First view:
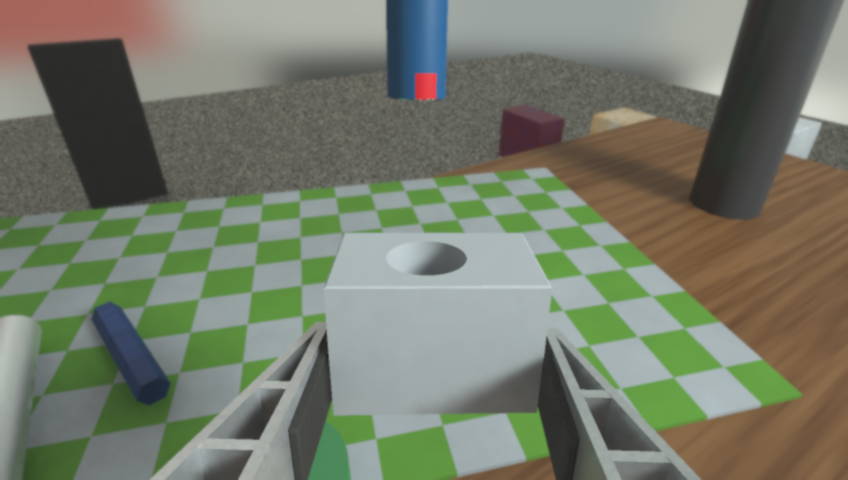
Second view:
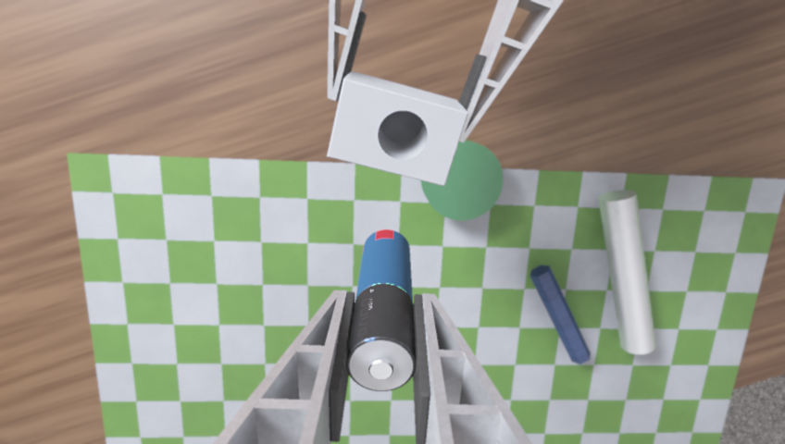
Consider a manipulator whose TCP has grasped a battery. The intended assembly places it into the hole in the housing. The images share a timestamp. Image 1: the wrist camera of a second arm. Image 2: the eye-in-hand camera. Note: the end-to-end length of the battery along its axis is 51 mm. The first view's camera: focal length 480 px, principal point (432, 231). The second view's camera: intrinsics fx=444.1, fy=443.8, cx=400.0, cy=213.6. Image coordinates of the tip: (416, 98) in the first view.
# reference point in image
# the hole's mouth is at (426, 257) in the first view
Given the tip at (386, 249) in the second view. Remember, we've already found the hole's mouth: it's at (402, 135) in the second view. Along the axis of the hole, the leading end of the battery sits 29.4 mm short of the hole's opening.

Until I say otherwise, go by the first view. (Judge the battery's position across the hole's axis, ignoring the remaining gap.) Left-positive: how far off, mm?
2.5 mm
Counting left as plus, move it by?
-2.5 mm
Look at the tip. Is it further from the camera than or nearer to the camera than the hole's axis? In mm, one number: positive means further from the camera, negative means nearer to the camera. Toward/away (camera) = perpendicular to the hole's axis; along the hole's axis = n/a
29.2
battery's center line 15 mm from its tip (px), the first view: (416, 32)
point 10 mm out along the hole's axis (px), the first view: (426, 212)
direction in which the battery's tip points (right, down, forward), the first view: [-0.02, 0.94, 0.35]
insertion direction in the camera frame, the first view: [-0.01, 0.93, 0.37]
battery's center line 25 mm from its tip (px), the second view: (384, 296)
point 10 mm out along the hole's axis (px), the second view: (403, 142)
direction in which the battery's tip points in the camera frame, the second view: [-0.01, -0.40, 0.92]
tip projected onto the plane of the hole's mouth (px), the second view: (387, 213)
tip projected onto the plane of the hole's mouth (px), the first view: (416, 211)
